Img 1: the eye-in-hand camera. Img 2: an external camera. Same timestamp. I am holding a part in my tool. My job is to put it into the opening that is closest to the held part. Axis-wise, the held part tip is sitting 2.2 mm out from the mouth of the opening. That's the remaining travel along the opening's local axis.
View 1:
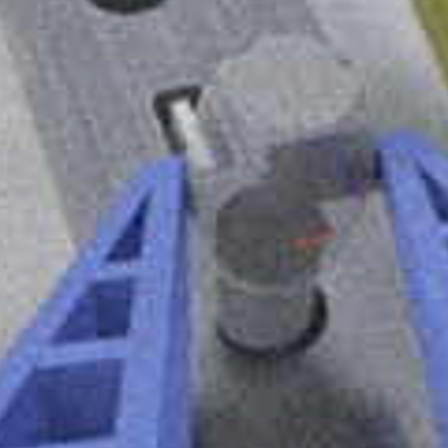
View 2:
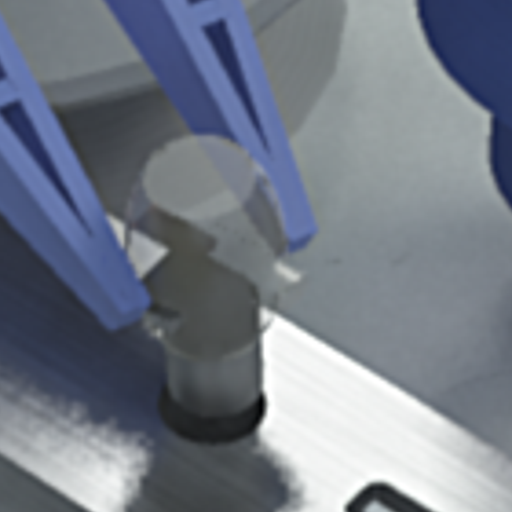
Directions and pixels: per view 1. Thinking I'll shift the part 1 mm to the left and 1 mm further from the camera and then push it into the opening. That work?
No. That move goes the wrong way. Swing the part's upper end 5.2 deg to the left, pivoting on its bottom. Move the part 1 mm to the right and 1 mm further from the camera. Then push it straight in.
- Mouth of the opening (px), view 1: [270, 311]
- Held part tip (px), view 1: [260, 307]
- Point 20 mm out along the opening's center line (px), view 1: [269, 190]
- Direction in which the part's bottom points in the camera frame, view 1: [-0.12, 0.68, 0.72]
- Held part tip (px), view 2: [217, 381]
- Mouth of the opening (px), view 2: [212, 404]
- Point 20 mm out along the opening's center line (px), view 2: [215, 278]
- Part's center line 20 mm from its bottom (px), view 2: [207, 262]
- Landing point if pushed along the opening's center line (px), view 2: [216, 395]
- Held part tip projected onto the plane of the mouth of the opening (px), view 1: [260, 319]
